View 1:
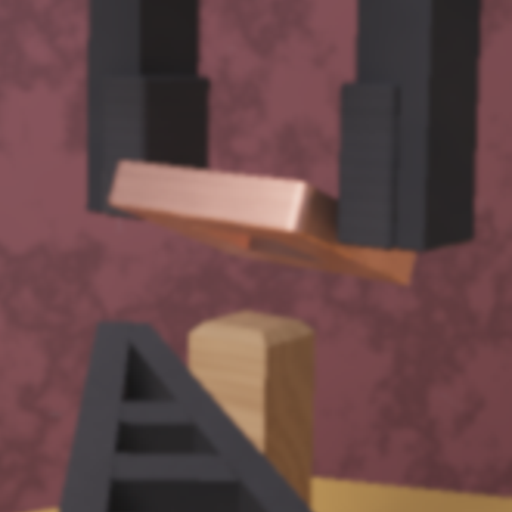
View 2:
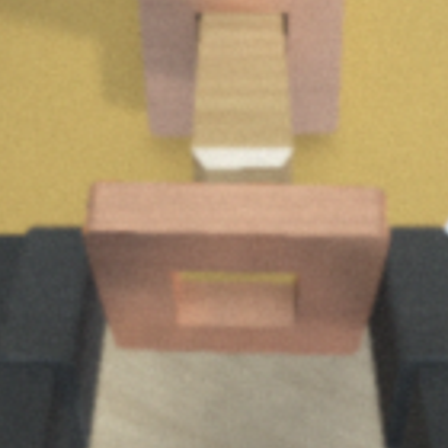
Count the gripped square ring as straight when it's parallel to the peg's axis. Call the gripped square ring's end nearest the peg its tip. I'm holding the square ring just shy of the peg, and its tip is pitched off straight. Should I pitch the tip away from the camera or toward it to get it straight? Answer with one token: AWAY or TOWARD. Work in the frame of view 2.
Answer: AWAY
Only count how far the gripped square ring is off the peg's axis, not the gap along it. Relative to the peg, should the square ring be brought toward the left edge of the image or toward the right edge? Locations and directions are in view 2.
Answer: It should be brought toward the right edge.
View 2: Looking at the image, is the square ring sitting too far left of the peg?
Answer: Yes
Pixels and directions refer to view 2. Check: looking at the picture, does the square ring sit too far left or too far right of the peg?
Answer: Too far left
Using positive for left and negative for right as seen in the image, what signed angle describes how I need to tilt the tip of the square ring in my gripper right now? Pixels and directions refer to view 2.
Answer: 2°
